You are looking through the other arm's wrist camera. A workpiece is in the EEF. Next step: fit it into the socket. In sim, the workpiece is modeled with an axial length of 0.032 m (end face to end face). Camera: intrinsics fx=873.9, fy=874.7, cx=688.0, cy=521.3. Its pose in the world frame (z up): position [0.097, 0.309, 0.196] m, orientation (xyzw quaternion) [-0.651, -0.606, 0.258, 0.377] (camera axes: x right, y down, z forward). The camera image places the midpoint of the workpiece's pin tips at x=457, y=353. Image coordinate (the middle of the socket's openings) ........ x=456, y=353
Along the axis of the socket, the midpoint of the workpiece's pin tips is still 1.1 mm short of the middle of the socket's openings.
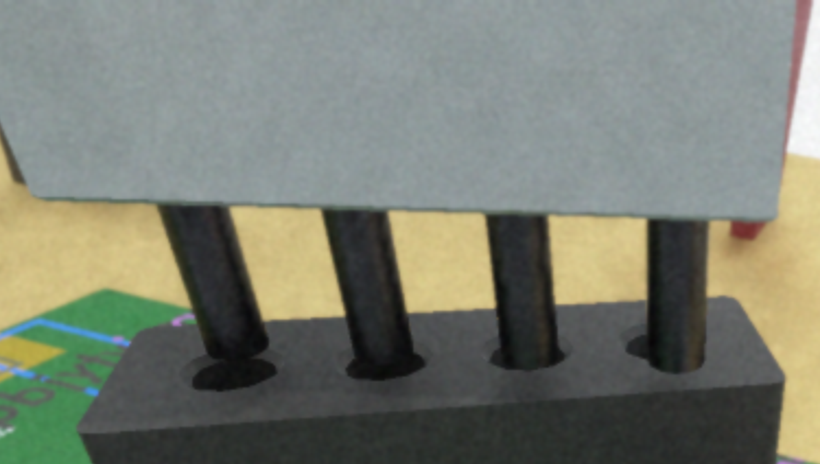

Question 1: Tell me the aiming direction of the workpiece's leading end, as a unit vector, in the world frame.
[-0.02, 0.10, -0.99]
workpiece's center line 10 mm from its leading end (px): x=428, y=164
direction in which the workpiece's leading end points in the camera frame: [-0.02, 0.79, 0.61]
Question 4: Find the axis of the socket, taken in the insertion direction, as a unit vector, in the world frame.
[-0.01, 0.09, -1.00]
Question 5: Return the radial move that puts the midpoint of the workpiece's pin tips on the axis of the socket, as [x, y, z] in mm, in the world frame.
[-2.2, -0.3, 0.0]
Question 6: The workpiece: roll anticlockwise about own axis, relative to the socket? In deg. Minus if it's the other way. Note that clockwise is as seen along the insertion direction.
-13
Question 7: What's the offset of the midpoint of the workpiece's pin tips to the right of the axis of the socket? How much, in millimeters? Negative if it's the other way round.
0.0
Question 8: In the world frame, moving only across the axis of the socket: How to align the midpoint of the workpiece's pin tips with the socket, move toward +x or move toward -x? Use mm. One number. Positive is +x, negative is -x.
-2.2
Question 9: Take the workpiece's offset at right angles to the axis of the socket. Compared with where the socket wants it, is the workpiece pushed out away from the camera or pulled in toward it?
Pulled in
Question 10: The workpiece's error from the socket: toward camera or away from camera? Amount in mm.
Toward camera, 2.2 mm.
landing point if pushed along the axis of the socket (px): x=459, y=371
